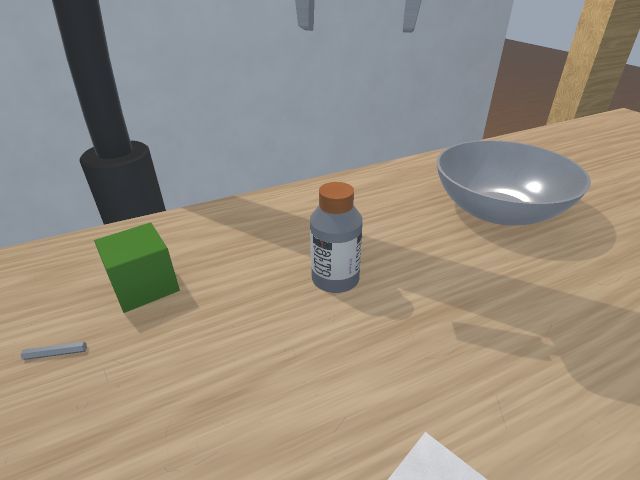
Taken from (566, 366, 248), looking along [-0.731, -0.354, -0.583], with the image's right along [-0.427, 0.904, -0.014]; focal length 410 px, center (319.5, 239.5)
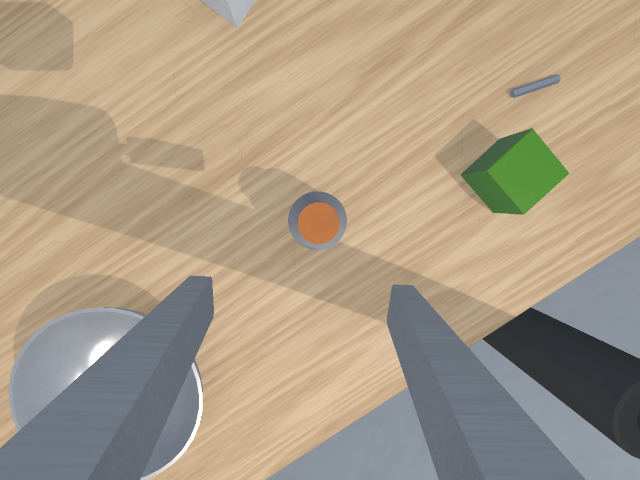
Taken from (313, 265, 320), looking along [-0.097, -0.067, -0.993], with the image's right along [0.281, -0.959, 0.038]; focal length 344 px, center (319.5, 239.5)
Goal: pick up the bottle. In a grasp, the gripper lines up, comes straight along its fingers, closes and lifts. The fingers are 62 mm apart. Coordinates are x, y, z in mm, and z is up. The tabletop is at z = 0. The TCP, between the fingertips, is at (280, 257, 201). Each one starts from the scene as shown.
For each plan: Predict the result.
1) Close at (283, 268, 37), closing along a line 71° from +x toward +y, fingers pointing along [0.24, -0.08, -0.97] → It slips out as the fingers close.
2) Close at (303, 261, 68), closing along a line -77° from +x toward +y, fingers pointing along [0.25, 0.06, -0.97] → It's held firmly, and lifts cleanly.
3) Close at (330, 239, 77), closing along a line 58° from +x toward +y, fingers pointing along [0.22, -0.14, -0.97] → The fingers miss it, and close on air.
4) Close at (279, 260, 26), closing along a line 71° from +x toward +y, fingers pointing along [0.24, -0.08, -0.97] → A finger catches its edge, and pushes it aside.
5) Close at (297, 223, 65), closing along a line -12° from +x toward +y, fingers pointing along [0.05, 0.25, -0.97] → The fingers miss it, and close on air.
